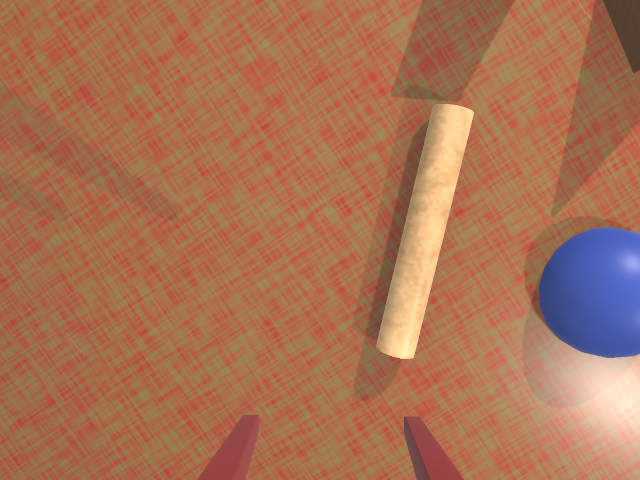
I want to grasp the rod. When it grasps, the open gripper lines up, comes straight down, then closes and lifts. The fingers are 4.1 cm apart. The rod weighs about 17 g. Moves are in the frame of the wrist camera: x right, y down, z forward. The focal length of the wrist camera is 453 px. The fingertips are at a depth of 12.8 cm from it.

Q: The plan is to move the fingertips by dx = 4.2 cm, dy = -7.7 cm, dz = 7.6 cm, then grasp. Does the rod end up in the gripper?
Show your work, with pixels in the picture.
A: Open fingertips: [374, 183] and [466, 183]
Their height above the table: 0.8 cm
Way in: clear.
The fingers overlap it by 1.0 cm from their tips.
Width at the pads: 1.8 cm
Once gripped, the pads press on it about 5° from head-on.
Weight: about 17 g
Center of mass: [423, 233], 2.3 cm horizontally from the middle of where it's gripped
The pads can hold that.
Answer: Yes.

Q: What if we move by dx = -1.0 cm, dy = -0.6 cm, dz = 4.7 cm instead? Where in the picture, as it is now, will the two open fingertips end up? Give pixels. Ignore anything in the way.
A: [250, 359] and [356, 359]

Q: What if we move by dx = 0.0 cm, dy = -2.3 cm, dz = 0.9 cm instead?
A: [263, 333] and [398, 334]

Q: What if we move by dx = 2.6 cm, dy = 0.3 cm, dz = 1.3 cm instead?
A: [346, 416] and [478, 418]

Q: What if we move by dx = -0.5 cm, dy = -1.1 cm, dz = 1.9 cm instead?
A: [251, 363] and [378, 364]

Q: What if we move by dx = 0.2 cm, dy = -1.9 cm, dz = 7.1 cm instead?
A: [284, 313] and [378, 314]

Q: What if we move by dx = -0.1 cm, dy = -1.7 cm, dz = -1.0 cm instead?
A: [249, 374] and [407, 375]

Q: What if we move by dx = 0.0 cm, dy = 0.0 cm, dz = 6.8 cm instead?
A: [280, 358] and [374, 359]
